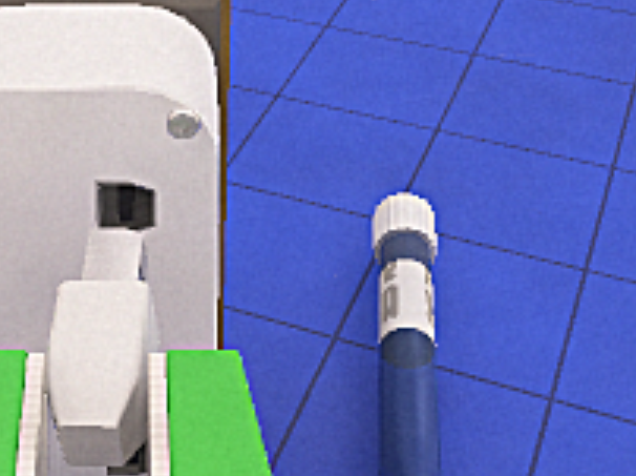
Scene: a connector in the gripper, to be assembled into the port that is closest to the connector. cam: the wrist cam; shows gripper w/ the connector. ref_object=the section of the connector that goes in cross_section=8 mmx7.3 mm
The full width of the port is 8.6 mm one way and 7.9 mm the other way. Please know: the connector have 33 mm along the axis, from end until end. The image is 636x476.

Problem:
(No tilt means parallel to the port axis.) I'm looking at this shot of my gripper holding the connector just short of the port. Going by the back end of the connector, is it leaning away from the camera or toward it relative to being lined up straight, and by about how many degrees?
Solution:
Away from the camera, 9.6°
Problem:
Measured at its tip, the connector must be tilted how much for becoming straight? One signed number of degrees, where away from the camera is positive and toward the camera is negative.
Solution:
+9.6°
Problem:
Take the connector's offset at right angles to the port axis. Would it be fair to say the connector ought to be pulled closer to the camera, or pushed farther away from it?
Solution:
pushed
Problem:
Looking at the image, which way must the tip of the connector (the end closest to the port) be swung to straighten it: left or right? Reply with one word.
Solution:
left
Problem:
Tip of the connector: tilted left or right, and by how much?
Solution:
Right by 3.6°
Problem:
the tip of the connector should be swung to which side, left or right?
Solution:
left
